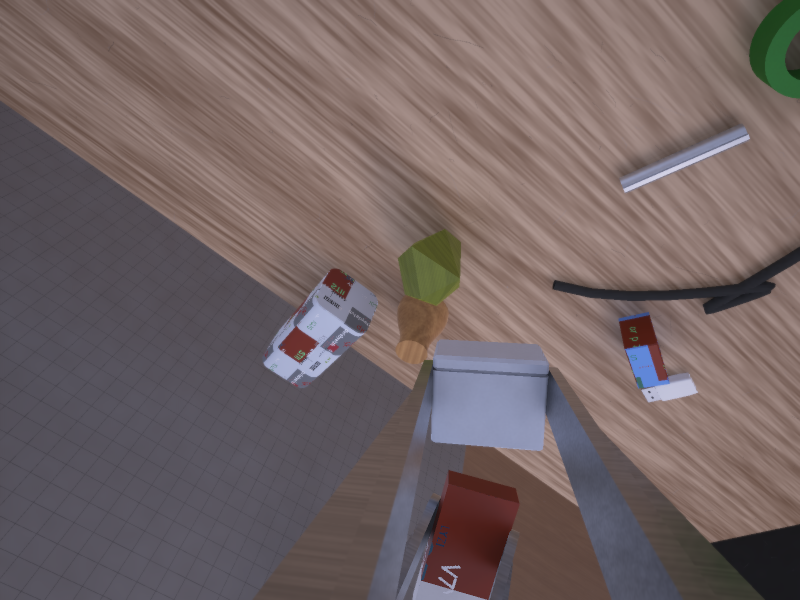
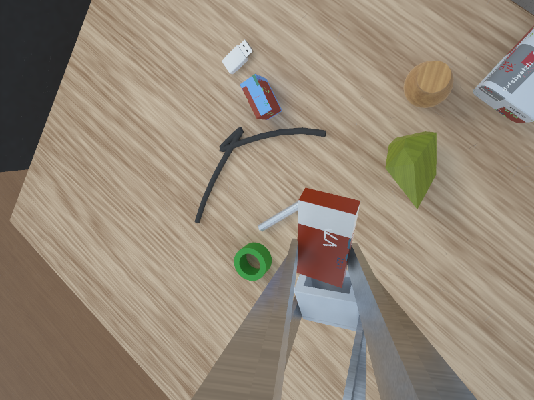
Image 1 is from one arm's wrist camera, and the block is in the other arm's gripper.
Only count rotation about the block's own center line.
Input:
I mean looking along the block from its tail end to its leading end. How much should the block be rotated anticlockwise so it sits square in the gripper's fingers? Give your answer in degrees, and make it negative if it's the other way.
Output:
16
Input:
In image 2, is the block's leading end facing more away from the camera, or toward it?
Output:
away
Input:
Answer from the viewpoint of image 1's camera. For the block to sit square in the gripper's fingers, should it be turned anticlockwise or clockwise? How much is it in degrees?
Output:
16° clockwise
